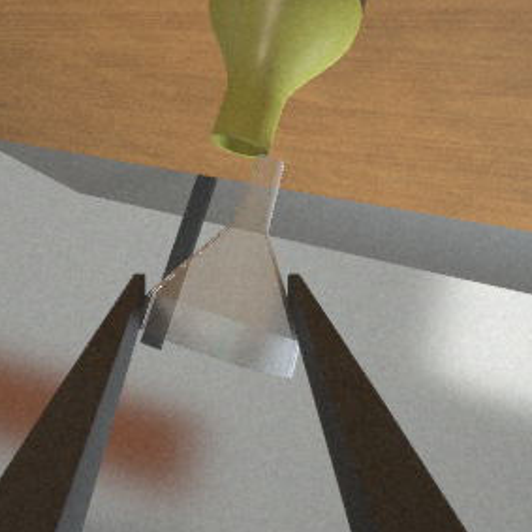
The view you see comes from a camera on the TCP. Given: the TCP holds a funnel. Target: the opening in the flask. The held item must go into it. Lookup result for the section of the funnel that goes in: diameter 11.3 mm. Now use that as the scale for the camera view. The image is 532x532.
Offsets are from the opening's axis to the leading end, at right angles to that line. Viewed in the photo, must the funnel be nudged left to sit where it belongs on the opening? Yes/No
Yes
